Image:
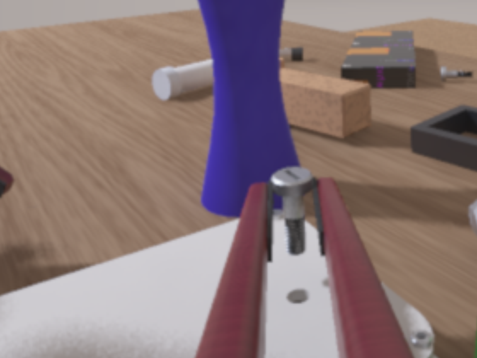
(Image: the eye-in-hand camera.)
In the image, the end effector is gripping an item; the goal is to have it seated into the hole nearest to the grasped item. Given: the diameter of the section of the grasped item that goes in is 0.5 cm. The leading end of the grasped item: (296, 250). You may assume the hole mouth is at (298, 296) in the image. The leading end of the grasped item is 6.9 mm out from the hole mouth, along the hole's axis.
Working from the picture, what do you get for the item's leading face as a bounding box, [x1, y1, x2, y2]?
[286, 245, 306, 256]
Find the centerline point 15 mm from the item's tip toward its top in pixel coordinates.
(293, 192)
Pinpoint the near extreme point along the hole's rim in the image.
(298, 303)
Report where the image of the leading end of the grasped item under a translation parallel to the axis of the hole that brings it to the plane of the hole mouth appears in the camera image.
(297, 277)
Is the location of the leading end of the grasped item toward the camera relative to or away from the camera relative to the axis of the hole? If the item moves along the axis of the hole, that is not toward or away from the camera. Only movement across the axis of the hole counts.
Away
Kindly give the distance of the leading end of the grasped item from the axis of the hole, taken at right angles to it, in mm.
7.4 mm
